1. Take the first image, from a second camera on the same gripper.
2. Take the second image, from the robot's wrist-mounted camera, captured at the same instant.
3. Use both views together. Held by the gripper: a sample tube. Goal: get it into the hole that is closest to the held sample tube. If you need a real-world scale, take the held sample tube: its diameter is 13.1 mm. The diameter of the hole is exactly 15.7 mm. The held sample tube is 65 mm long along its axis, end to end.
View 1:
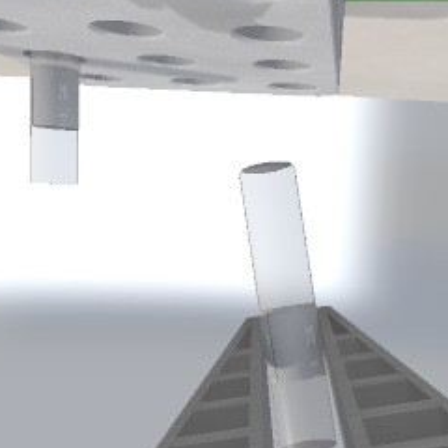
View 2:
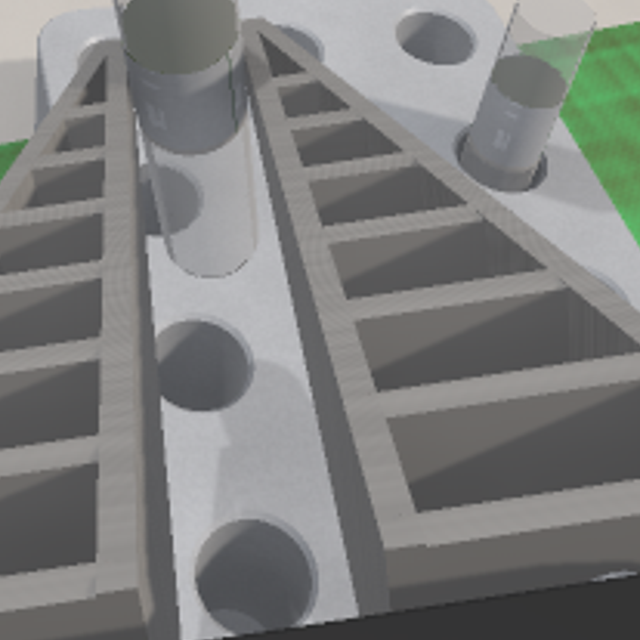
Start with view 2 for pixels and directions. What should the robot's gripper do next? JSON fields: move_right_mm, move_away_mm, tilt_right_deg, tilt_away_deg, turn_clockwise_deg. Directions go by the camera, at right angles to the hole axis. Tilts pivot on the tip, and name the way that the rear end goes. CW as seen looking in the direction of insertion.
{"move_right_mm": 1.2, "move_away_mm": -0.5, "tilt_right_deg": 9, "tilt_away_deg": 12, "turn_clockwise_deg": 0}
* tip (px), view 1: [266, 167]
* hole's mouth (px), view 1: [268, 36]
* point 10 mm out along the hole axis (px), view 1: [266, 82]
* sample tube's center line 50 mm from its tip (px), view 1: [298, 383]
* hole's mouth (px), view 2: [197, 361]
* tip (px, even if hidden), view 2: [211, 237]
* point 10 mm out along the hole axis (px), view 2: [204, 322]
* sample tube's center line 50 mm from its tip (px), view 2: [178, 16]
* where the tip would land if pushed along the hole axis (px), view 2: [190, 356]
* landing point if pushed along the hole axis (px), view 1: [273, 37]
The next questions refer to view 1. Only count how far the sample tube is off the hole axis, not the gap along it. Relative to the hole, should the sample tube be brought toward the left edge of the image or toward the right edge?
It should be brought toward the left edge.
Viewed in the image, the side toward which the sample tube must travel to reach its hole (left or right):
Left
